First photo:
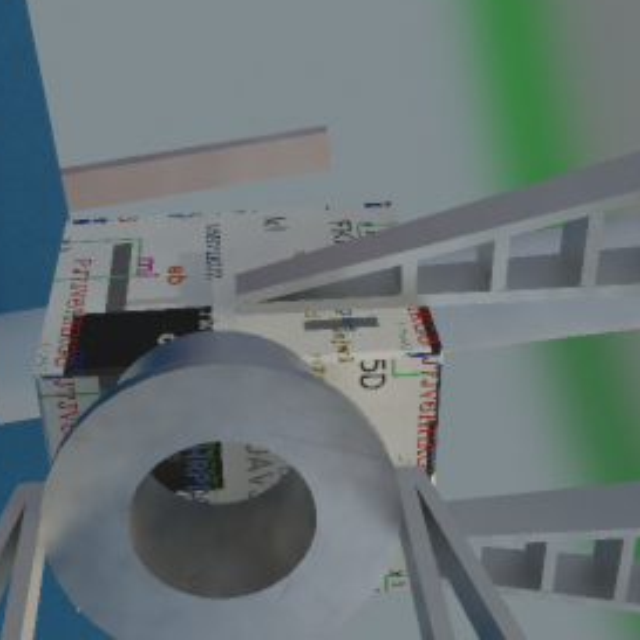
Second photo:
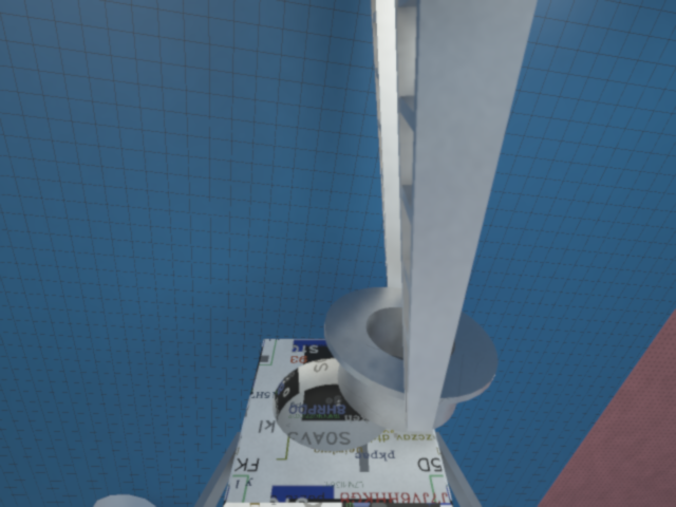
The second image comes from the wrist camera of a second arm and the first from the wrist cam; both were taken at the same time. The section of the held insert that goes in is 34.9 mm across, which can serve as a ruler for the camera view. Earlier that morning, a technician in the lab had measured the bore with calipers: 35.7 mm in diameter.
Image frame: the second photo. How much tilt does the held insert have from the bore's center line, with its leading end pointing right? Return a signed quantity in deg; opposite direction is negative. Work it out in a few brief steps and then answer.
Leading end at (396, 383)
10 mm back along its center line: (403, 356)
If it were straight, that would be at (398, 356)
The difference has a component of 5.3 px right
At about 3.58 px/mm, that's 5.3 / 3.58 = 1.5 mm
Its back end leans asin(1.5 / 10) = 9° that way, so its leading end points left
Answer: -9
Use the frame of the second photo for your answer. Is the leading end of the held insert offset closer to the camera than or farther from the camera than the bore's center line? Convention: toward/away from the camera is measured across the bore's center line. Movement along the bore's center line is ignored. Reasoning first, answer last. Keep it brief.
The second photo: leading end at (396, 383), bore at (333, 399)
The first photo: leading end at (219, 434), bore at (236, 498)
Let g be the gap along the axis, d the offset away from the second photo's camera, and s the offset to the right in the second photo
s ≈ 18.1 mm
In the second photo it looks 4.3 mm out along the axis: 0.7 g + 0.71 d - 0.07 s = 4.3
In the first photo it looks -2.0 mm across the axis (right is positive): -1.0 d + 0.08 s = -2.0
Solving: g = 4.5 mm, d = 3.4 mm
Answer: farther
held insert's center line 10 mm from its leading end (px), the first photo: (221, 479)
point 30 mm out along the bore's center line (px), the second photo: (333, 314)
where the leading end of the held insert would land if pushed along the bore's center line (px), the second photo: (395, 394)
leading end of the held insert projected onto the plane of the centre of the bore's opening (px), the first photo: (218, 412)
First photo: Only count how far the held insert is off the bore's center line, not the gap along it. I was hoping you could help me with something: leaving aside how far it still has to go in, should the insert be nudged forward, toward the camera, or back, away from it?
back
